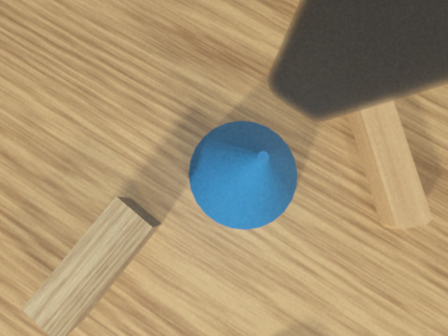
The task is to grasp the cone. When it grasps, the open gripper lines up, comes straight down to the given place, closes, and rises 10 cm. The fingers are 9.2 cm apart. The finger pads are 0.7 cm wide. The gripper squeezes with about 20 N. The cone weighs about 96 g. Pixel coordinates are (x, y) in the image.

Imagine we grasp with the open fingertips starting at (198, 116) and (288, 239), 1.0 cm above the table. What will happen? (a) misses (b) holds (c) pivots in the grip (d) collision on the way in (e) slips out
b
